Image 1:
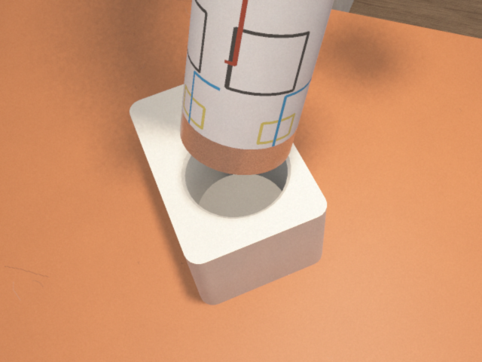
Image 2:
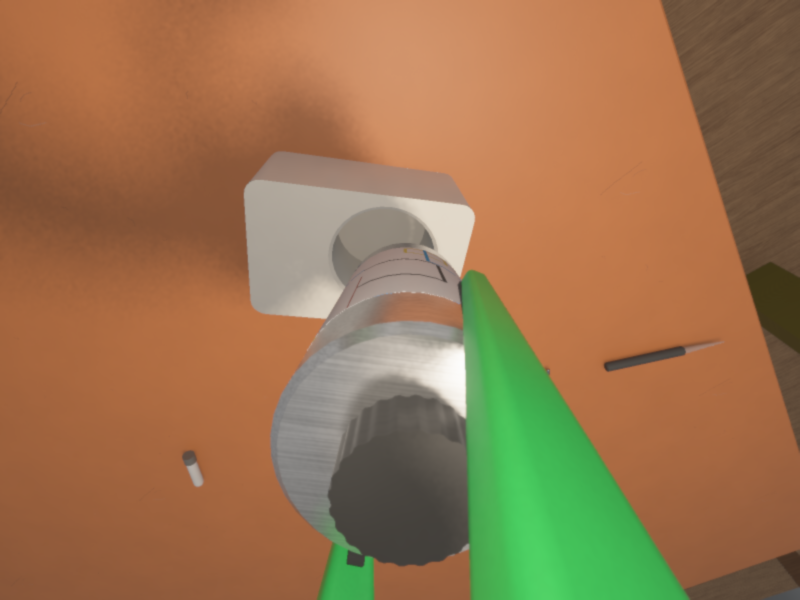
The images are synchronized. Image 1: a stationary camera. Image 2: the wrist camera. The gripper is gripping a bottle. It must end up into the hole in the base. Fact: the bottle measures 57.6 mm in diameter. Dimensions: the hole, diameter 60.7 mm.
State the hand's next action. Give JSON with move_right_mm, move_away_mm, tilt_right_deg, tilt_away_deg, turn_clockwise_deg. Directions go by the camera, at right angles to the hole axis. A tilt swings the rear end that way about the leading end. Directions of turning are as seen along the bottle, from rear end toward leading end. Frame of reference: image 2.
{"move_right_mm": -9.1, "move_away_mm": -1.9, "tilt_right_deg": 3, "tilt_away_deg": 18, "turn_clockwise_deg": 0}

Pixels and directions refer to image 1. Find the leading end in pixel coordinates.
(235, 138)

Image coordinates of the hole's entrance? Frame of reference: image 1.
(235, 169)

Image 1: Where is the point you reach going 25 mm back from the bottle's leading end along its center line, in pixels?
(243, 99)

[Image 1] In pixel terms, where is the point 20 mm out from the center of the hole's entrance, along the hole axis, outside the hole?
(232, 150)

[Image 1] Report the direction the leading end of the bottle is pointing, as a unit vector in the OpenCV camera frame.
[-0.14, 0.70, 0.70]

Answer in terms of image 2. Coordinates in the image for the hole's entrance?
(383, 259)

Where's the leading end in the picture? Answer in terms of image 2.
(405, 299)

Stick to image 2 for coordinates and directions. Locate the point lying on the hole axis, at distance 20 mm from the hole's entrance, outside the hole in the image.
(385, 276)

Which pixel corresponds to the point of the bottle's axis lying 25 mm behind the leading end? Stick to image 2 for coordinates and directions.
(405, 314)

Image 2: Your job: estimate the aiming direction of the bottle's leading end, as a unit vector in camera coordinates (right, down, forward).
[0.00, -0.26, 0.96]

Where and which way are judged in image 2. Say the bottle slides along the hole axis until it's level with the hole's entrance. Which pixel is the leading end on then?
(399, 260)

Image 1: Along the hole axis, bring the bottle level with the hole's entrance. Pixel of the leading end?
(242, 182)
